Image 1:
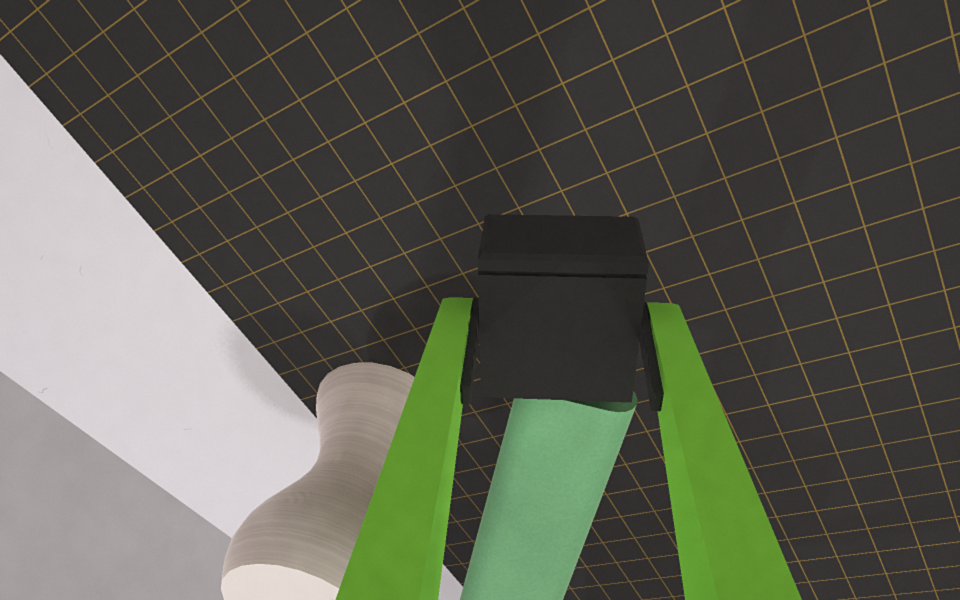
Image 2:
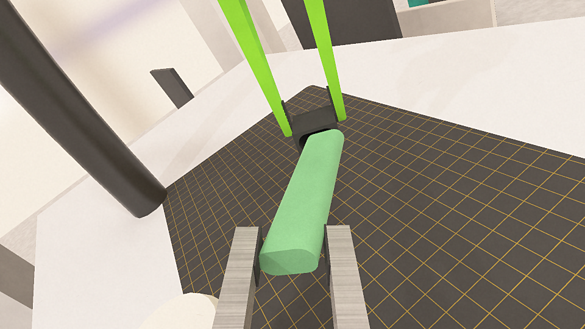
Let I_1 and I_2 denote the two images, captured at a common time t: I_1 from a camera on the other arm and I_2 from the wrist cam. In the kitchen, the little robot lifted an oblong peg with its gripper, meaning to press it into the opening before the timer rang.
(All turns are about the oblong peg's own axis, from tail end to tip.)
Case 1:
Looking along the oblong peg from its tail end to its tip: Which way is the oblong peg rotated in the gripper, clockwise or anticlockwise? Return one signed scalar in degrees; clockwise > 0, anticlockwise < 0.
-20
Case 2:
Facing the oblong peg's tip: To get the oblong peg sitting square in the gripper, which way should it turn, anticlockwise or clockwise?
Anticlockwise
